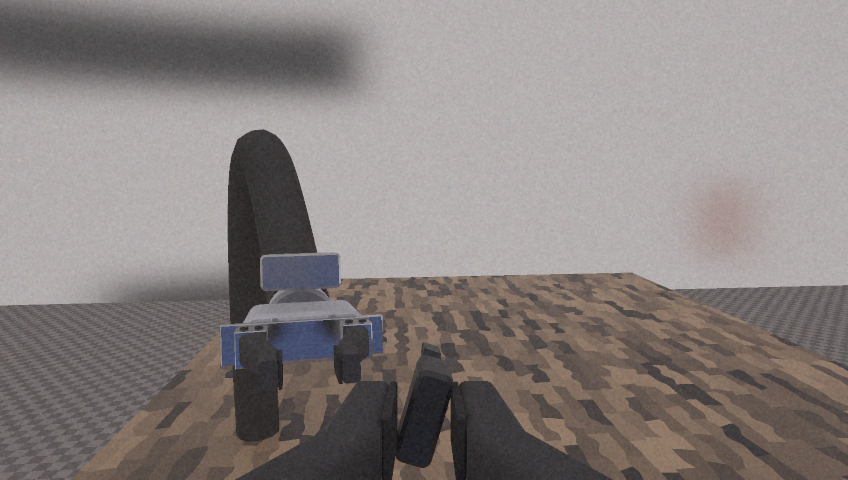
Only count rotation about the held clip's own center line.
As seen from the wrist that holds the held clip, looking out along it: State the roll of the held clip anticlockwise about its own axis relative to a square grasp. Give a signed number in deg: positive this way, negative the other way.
-16
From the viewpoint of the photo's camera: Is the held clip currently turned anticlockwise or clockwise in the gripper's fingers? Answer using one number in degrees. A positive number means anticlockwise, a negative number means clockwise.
-16
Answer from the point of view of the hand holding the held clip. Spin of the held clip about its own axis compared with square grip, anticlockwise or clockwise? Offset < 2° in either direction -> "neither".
clockwise
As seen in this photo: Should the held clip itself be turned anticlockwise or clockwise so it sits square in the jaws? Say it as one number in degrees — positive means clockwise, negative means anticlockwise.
-16
